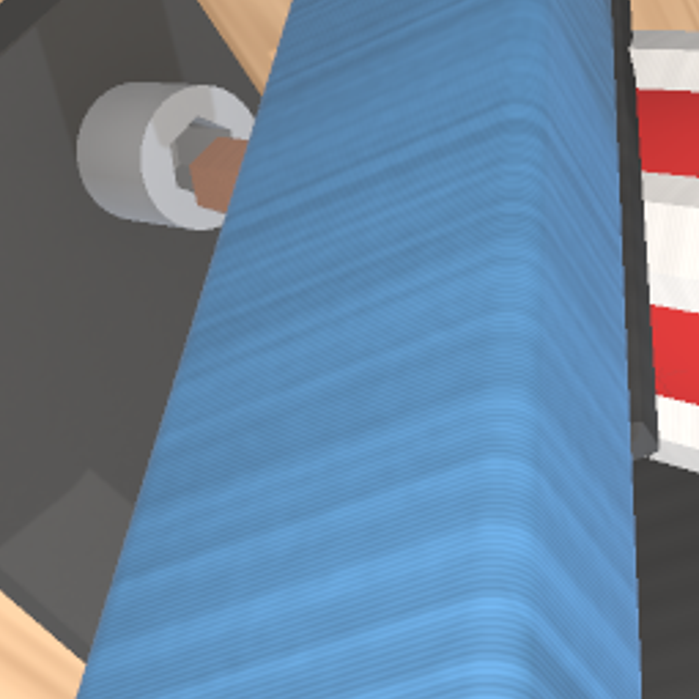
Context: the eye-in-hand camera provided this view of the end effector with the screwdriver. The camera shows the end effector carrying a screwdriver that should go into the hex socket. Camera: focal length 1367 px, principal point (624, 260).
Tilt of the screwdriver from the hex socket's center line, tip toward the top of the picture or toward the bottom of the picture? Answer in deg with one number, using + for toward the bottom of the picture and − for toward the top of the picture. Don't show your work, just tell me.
-1
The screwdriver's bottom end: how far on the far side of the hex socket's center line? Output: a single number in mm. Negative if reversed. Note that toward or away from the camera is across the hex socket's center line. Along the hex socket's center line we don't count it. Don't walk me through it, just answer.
-0.2
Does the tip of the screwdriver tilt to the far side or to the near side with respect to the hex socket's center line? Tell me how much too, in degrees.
5° to the far side
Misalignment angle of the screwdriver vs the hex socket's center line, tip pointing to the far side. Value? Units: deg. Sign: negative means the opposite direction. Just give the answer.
+5
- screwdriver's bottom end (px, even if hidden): (222, 176)
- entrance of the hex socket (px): (204, 158)
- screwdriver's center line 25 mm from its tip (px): (403, 204)
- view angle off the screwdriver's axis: 32°
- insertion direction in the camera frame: [-0.80, -0.11, 0.59]
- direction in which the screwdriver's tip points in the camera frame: [-0.74, -0.12, 0.66]
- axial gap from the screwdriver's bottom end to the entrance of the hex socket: 3.0 mm
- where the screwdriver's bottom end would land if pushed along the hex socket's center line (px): (201, 174)
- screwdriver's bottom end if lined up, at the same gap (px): (225, 160)
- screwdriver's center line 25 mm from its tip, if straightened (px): (427, 199)
